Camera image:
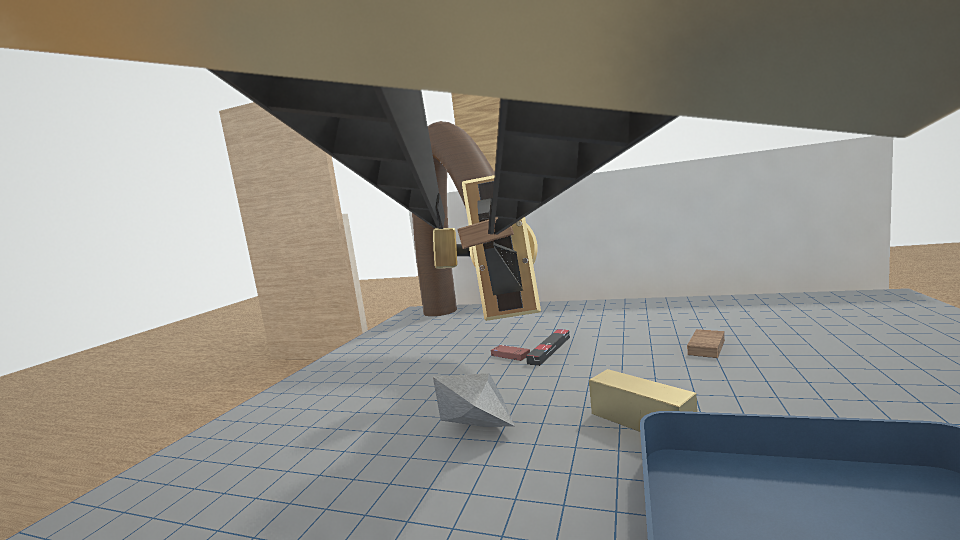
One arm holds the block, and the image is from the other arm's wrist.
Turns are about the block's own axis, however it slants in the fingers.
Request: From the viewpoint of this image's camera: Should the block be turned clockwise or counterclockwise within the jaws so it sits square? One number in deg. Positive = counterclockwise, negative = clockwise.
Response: -6.3

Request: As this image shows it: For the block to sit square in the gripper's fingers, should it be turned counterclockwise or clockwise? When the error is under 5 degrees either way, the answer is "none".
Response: Clockwise

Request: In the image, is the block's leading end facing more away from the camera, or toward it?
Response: Toward

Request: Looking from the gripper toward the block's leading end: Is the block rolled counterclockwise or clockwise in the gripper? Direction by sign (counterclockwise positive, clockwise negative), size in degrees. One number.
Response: -6.3
